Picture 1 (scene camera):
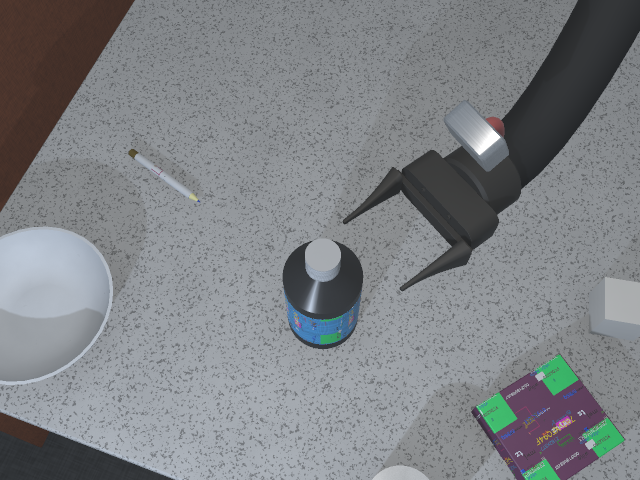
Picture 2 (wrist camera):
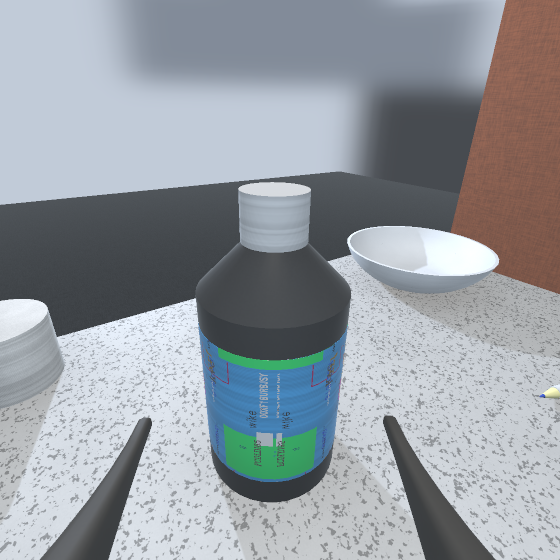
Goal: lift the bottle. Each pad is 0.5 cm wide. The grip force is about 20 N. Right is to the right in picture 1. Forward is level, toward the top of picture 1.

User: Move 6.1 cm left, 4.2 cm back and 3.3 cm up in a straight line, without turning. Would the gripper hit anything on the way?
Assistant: No.
